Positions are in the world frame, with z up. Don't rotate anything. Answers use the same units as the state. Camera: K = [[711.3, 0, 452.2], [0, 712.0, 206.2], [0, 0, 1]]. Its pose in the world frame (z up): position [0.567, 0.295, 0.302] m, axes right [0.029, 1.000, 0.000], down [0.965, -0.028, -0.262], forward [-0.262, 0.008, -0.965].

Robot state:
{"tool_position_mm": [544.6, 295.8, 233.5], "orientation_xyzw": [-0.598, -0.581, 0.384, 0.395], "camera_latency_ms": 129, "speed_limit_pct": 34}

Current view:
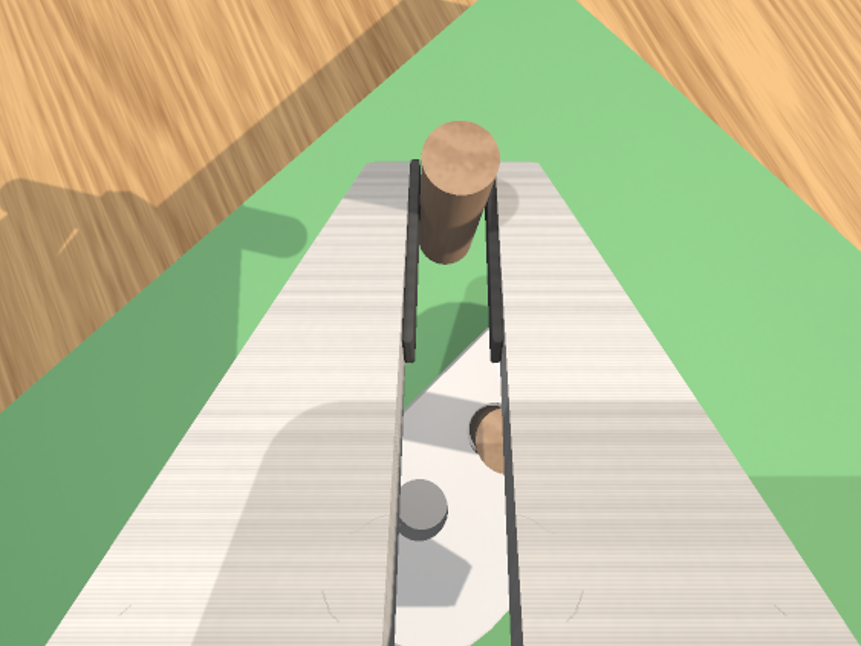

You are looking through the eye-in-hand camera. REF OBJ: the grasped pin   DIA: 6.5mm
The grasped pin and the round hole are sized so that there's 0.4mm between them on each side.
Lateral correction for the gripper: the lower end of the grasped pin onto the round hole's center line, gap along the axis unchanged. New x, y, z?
[577.1, 291.5, 233.5]

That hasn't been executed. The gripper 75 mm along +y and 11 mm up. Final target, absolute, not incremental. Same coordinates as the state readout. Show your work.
Now at [544.6, 295.8, 233.5]
Move by [0.0, 75.0, 11.0]
x: 544.6 + 0.0 = 544.6
y: 295.8 + 75.0 = 370.8
z: 233.5 + 11.0 = 244.5
=> [544.6, 370.8, 244.5]
